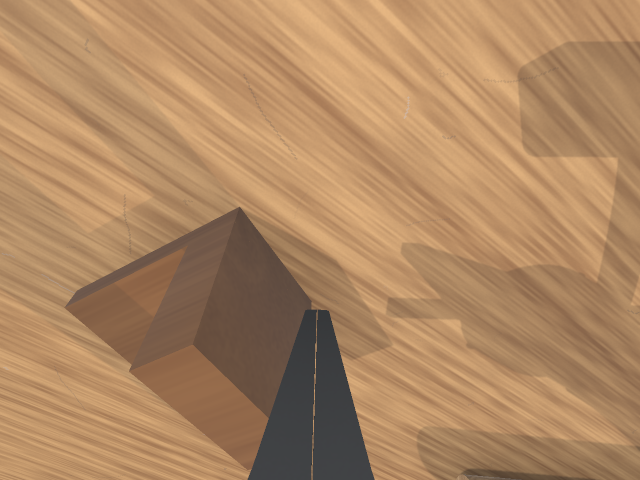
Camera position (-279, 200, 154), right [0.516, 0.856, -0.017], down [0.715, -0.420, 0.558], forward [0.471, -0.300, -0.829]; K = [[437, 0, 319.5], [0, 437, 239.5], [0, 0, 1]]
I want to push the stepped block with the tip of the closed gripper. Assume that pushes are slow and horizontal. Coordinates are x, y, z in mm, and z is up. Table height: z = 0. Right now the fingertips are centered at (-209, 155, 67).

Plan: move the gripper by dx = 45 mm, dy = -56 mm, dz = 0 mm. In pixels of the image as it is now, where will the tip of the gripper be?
(248, 451)

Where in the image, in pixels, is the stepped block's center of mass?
(216, 322)

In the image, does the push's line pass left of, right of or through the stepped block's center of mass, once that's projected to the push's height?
Right of it

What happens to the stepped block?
It slides, and turns clockwise by about 30° (seen from above).
